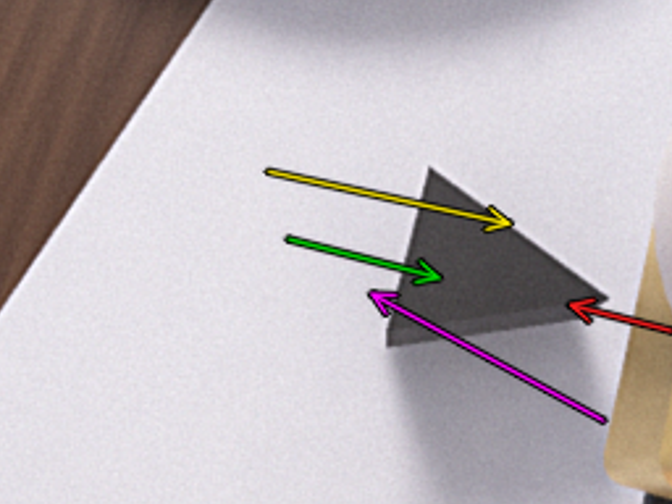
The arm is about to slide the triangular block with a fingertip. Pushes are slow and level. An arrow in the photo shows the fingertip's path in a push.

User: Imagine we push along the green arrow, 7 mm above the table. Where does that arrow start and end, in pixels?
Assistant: From (288, 239) to (438, 277)

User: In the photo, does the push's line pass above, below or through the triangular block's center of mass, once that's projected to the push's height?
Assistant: Through it

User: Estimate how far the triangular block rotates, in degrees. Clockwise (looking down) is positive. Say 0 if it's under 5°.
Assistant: 0
